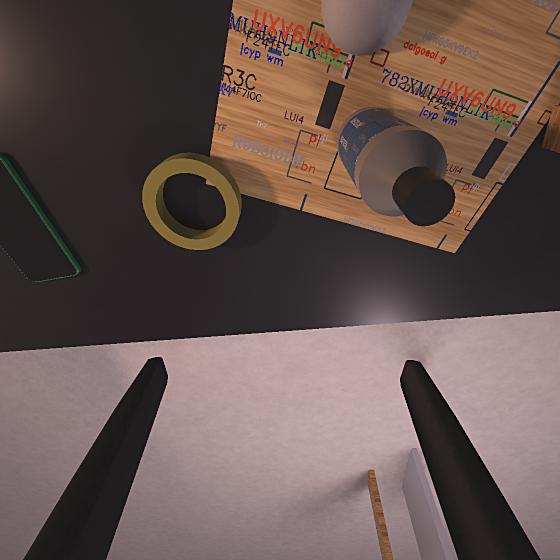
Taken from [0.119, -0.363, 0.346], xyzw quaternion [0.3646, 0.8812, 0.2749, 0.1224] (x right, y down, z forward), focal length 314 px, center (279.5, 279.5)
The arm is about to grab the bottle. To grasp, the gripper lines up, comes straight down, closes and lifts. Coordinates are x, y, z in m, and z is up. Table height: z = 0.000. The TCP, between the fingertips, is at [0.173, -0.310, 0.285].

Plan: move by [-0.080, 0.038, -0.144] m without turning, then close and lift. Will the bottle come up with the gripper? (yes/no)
no

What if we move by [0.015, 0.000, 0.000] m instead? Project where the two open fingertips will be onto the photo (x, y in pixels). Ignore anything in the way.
[139, 389] and [361, 391]

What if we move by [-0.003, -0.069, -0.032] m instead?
[5, 164] and [247, 165]
